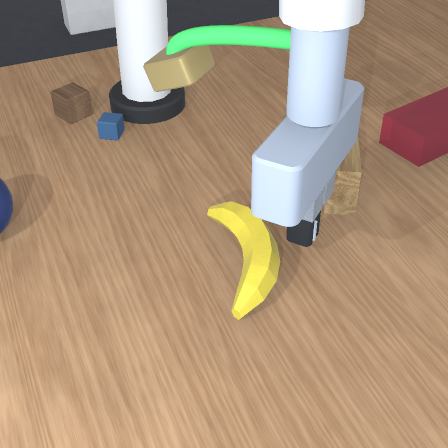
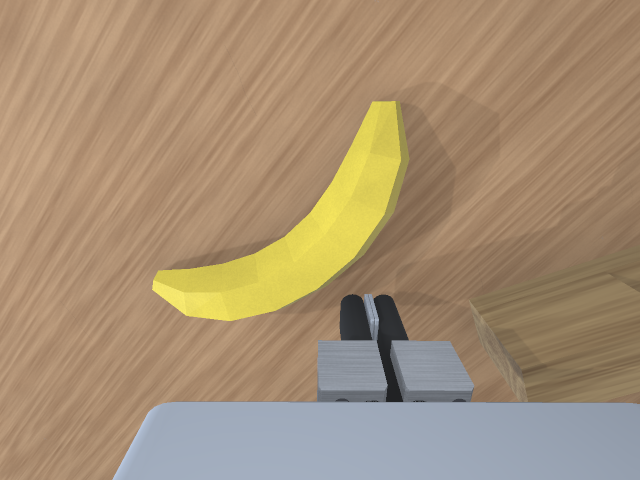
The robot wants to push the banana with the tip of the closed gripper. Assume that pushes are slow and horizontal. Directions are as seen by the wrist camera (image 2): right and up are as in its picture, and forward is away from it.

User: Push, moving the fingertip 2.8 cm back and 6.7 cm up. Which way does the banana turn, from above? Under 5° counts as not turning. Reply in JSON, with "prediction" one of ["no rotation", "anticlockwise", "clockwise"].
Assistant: {"prediction": "anticlockwise"}

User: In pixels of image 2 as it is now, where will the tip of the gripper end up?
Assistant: (374, 164)

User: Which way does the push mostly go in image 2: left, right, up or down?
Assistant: up

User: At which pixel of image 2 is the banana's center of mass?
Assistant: (295, 248)
